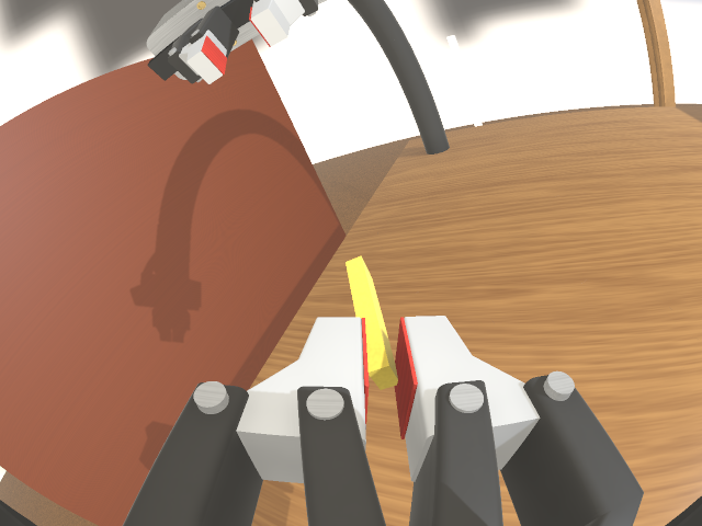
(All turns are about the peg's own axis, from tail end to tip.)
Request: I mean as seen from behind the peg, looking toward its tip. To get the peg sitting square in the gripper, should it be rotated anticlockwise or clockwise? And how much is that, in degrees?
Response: 21 degrees clockwise

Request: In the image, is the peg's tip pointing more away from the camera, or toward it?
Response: Away

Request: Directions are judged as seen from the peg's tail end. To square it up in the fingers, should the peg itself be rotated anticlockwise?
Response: No

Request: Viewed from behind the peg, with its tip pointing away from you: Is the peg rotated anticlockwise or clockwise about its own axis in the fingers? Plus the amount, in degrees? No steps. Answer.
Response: 21 degrees anticlockwise

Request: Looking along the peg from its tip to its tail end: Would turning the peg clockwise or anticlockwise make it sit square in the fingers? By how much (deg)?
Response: 21 degrees anticlockwise
